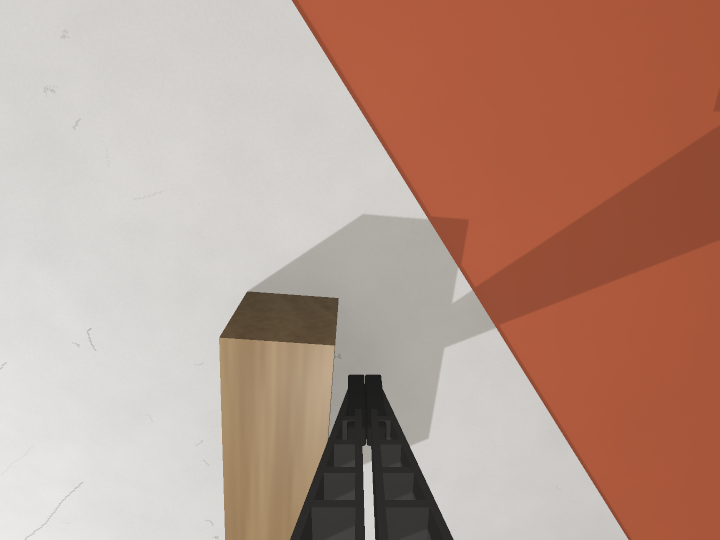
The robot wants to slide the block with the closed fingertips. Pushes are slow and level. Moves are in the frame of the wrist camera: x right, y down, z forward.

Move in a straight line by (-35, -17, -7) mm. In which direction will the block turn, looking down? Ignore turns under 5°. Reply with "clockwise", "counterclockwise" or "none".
counterclockwise

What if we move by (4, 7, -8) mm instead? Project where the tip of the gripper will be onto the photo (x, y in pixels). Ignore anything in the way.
(376, 405)

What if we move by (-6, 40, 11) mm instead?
(350, 466)
